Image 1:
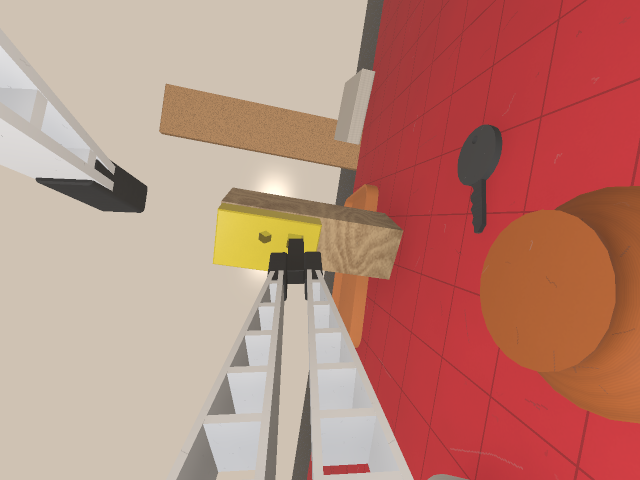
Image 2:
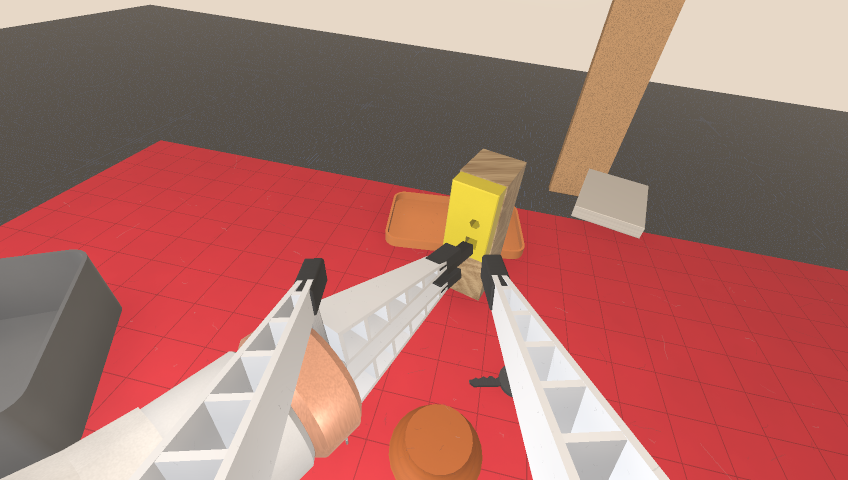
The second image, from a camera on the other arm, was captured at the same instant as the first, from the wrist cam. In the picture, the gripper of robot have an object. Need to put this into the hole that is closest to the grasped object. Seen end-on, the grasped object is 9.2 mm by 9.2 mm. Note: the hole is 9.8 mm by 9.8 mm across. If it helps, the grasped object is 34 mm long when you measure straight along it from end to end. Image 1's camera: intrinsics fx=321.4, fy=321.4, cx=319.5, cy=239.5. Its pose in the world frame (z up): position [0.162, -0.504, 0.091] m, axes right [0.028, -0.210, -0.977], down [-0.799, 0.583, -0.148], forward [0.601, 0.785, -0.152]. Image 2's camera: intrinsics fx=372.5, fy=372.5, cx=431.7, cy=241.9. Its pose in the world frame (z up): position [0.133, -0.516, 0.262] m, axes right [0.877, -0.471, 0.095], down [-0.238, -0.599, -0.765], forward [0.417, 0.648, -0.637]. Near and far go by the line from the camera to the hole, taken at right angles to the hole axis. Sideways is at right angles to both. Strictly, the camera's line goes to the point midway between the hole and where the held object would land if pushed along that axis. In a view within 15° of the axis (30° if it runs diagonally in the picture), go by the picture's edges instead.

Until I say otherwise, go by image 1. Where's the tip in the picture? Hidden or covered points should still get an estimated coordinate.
(296, 244)

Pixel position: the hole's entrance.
(294, 241)

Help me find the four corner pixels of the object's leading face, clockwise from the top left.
(289, 238), (303, 238), (303, 249), (289, 250)

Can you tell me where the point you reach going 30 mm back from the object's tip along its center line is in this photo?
(295, 273)

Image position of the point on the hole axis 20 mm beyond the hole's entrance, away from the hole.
(295, 253)

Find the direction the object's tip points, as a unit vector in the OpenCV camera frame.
[-0.05, -0.52, 0.86]

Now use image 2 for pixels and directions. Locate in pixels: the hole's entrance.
(470, 243)

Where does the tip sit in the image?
(468, 247)

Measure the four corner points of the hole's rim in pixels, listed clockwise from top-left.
(466, 236), (477, 240), (475, 250), (464, 245)

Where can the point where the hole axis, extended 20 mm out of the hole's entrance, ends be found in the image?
(460, 257)

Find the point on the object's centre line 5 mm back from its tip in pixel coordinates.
(464, 250)

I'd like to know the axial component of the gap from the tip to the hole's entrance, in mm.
4.8 mm

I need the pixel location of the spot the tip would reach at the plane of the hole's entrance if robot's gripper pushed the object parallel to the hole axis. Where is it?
(470, 244)

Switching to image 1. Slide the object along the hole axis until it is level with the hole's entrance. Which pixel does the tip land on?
(296, 241)

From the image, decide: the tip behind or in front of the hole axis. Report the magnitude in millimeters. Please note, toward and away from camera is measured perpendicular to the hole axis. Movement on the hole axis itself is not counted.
behind, 0.1 mm

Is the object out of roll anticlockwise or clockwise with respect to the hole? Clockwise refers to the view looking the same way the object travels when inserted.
anticlockwise

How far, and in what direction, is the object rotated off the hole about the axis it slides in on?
11 degrees counterclockwise

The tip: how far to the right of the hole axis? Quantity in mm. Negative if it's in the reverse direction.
0.9

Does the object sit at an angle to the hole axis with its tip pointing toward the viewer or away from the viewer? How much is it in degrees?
toward, 11°

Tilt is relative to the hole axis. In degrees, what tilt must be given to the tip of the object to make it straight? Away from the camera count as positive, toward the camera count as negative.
+11°

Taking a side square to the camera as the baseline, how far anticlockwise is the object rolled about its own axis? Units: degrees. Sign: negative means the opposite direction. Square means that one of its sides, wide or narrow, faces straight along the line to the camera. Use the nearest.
3
